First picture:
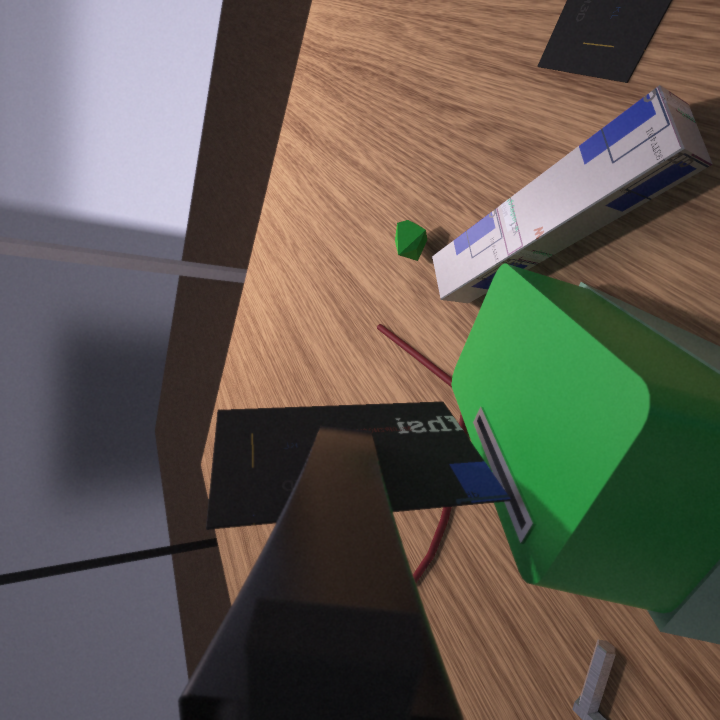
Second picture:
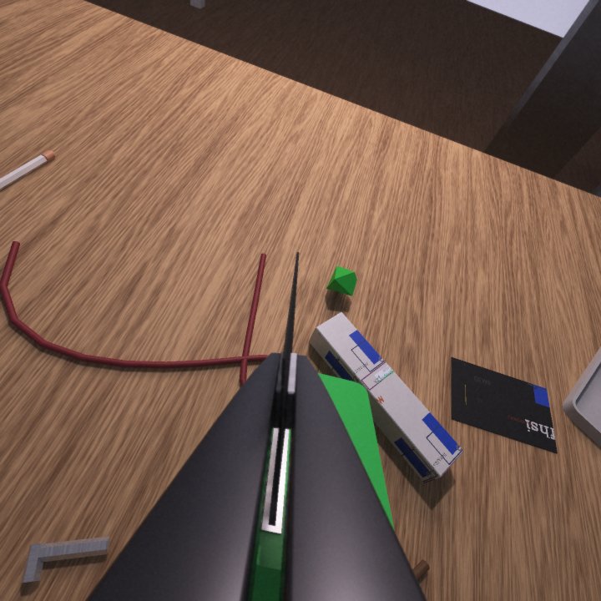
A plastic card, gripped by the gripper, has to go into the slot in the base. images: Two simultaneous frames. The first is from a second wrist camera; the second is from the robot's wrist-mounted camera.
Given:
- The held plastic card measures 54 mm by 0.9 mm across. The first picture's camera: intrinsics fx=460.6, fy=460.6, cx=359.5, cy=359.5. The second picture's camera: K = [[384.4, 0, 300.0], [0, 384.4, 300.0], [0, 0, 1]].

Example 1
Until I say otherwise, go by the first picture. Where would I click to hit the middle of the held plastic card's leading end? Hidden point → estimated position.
(472, 444)
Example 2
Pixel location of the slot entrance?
(497, 463)
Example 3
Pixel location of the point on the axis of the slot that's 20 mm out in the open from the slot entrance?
(440, 449)
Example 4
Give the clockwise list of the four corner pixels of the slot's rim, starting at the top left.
(479, 414), (526, 523), (521, 530), (476, 420)
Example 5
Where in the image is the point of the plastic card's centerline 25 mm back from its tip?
(403, 448)
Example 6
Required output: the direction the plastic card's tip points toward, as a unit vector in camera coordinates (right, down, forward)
[0.97, -0.01, 0.23]
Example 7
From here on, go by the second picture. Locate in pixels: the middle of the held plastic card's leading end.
(283, 441)
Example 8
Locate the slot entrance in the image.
(277, 465)
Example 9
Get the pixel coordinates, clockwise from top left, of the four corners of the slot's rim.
(279, 420), (284, 421), (275, 526), (268, 524)
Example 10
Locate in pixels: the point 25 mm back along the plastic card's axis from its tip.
(285, 409)
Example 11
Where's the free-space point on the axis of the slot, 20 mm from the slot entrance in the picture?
(288, 434)
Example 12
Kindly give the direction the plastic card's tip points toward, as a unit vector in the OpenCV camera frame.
[-0.06, 0.77, 0.63]
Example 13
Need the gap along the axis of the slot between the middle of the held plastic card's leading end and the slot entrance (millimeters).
7.2
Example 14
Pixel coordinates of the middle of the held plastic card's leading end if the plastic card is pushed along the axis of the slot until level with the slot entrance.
(279, 452)
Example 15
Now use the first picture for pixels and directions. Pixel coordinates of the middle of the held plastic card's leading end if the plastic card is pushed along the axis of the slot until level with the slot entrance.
(491, 448)
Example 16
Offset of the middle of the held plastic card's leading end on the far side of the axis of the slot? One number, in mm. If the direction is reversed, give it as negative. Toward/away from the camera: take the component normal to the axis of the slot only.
6.6
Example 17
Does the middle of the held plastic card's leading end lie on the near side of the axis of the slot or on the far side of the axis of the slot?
far side
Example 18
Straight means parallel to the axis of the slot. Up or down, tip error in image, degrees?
Up 16°
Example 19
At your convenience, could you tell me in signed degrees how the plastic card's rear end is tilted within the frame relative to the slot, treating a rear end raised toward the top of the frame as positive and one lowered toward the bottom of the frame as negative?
-16°
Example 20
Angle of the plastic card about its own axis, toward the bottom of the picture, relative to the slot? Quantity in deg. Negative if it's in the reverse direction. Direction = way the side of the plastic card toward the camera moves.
0
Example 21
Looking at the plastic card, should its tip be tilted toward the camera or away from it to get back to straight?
toward
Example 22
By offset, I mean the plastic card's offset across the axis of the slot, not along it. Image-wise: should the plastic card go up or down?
Down
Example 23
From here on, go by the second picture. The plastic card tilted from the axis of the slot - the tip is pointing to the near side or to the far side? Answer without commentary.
far side
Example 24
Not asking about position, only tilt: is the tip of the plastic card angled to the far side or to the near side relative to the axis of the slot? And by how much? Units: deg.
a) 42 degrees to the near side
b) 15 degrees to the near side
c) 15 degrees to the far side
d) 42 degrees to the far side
c
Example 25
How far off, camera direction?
7.7 mm too far from the camera.
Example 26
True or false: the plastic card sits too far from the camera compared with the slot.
True
